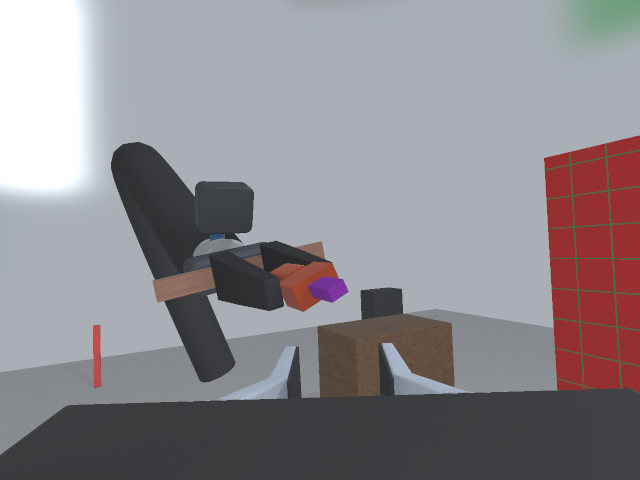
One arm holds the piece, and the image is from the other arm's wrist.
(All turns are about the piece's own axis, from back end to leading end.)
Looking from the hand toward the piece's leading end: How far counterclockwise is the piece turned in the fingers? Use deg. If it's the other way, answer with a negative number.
-15
